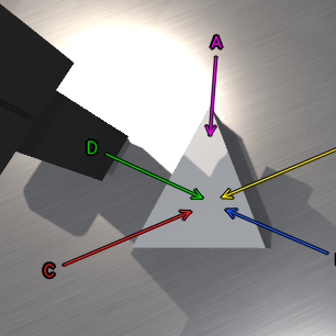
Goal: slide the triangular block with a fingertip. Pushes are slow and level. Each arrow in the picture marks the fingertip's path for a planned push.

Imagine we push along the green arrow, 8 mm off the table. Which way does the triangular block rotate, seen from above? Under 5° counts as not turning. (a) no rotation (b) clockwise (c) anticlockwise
a
